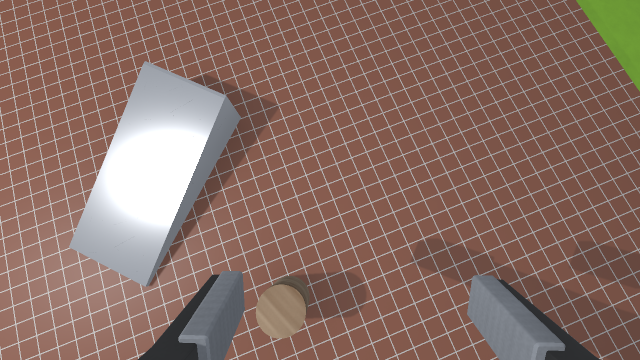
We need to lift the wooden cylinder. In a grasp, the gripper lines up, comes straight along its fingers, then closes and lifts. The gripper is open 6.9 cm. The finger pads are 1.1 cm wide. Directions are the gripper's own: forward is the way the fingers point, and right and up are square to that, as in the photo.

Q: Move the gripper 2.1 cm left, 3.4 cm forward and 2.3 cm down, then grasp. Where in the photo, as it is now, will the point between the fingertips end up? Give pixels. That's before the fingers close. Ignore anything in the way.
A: (298, 290)

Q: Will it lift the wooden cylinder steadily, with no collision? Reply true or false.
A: false

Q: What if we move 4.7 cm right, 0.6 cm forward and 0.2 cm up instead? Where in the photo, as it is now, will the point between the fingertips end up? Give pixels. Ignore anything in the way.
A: (499, 277)

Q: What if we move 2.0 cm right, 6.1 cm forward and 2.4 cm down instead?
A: (380, 263)
